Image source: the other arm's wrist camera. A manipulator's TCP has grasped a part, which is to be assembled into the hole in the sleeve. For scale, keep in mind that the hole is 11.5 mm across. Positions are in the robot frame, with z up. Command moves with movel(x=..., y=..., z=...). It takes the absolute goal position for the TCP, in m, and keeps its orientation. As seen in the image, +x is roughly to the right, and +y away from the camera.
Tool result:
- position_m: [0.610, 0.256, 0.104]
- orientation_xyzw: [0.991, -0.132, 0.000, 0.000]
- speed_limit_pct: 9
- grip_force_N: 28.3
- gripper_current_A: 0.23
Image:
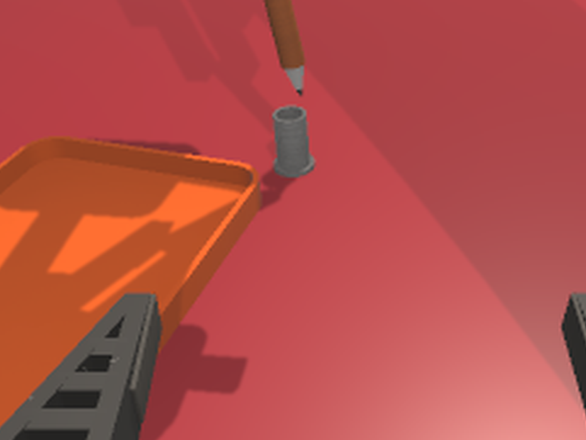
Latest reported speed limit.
9%

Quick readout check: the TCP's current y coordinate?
0.256 m
